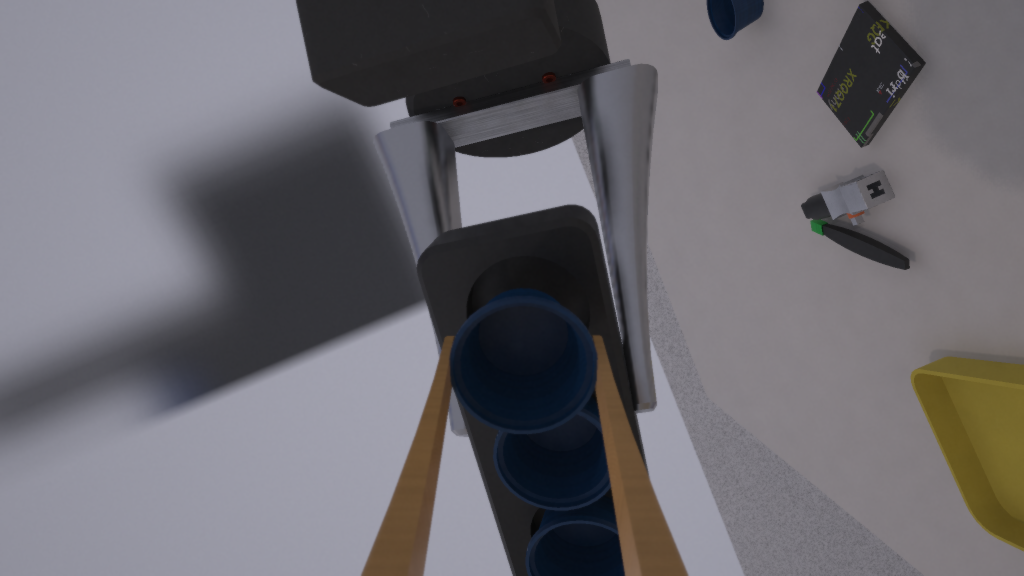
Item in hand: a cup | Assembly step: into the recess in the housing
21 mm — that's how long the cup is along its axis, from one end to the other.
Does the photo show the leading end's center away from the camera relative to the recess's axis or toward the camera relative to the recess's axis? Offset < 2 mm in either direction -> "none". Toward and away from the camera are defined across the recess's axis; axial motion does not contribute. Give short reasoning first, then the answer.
Leading end at (523, 333), recess at (527, 315)
Gap along the axis ≈ 6.5 mm
Pushed straight in, it lands at (525, 323)
Its miss has a component of 8.4 px away from the camera
Scale that way ≈ 3.27 px/mm
Offset = 8.4 / 3.27 = 2.6 mm
So: away
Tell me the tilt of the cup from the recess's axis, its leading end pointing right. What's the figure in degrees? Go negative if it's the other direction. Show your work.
Leading end at (523, 333)
20 mm back along its center line: (523, 366)
If it were straight, that would be at (513, 369)
The difference has a component of 8.5 px right
At about 4.23 px/mm, that's 8.5 / 4.23 = 2.0 mm
Its tail end leans asin(2.0 / 20) = 6° that way, so its leading end points left
So: -6
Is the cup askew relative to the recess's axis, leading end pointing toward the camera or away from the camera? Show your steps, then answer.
Leading end at (523, 333)
20 mm back along its center line: (523, 366)
If it were straight, that would be at (513, 369)
The difference has a component of 4.6 px toward the camera
At about 3.72 px/mm, that's 4.6 / 3.72 = 1.2 mm
Its tail end leans asin(1.2 / 20) = 3° that way, so its leading end points away from the camera
So: away
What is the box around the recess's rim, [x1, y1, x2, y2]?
[466, 256, 589, 370]
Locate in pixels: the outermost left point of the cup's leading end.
(476, 323)
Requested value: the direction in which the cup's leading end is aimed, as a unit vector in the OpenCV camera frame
[0.02, -0.32, 0.95]
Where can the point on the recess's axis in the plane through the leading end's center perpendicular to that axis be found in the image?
(524, 325)
